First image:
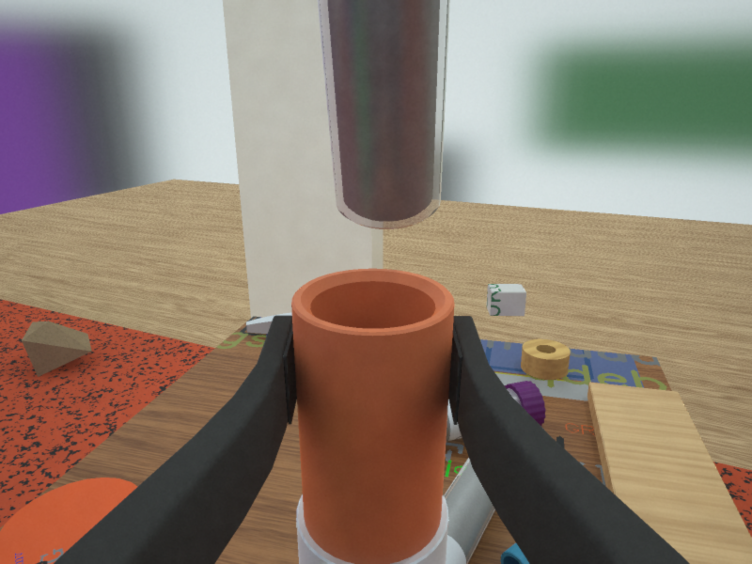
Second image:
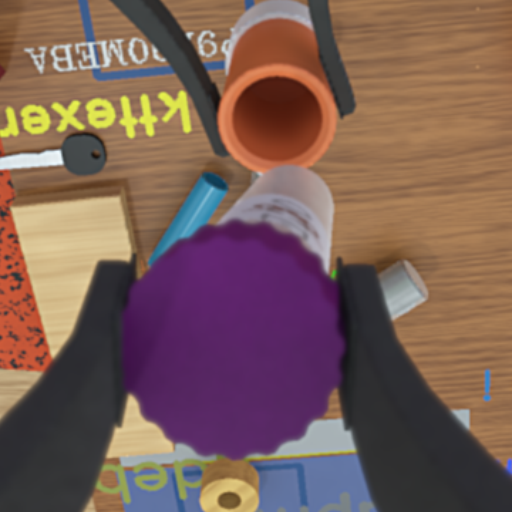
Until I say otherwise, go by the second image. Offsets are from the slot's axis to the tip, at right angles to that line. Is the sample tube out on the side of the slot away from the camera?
Yes
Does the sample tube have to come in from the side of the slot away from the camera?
Yes
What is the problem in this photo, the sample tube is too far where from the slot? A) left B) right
B
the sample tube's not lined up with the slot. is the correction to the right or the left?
to the left
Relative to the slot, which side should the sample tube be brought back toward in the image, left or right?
Left
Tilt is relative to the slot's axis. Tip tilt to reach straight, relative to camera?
17° toward the camera.
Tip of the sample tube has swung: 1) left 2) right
2
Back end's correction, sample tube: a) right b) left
a
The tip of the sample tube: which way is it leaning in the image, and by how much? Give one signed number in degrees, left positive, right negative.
-4°
